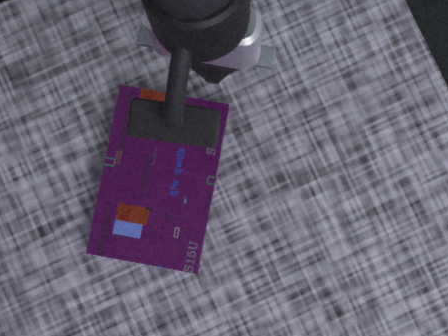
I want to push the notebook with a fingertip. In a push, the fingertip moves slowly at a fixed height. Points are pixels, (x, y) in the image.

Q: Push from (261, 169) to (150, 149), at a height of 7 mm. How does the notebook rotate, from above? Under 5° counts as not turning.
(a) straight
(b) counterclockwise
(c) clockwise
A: b
